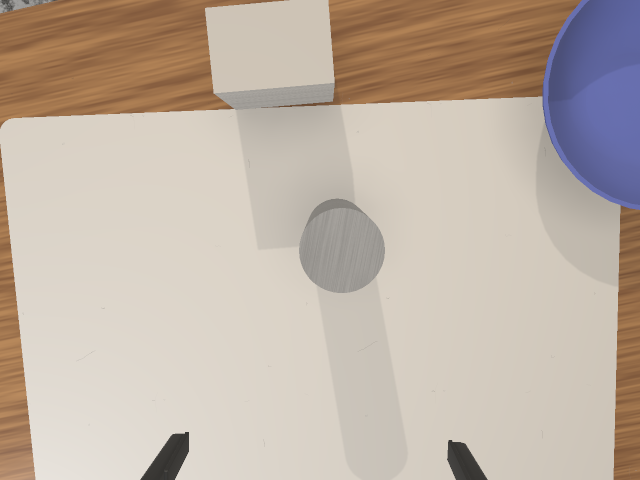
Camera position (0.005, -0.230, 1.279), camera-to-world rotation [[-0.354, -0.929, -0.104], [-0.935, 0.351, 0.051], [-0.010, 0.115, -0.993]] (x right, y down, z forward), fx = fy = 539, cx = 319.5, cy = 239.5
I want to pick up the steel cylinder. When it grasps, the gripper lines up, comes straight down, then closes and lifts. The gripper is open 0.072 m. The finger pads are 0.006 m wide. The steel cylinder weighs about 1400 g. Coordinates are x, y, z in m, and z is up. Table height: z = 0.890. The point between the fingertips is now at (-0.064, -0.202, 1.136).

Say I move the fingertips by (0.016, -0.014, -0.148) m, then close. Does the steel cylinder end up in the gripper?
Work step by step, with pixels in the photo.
Open fingertips: (269, 275) and (401, 279)
Their height above the table: 0.098 m
Way in: clear.
The fingers overlap it by 0.021 m from their tips.
They meet a corner or a slope.
That's too steep for friction to hold.
Answer: No
